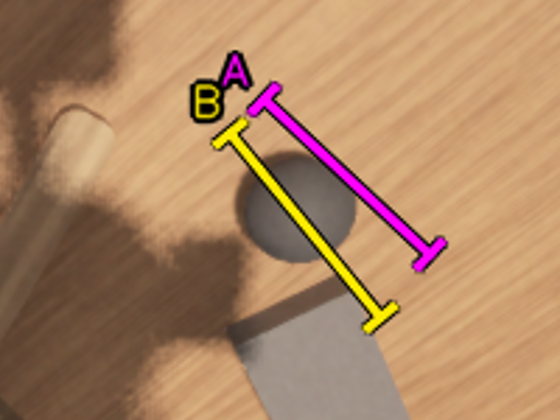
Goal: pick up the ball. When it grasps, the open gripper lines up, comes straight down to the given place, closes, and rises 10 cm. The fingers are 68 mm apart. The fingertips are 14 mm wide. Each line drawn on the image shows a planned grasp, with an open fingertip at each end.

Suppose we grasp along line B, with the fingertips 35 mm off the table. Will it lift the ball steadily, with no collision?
No
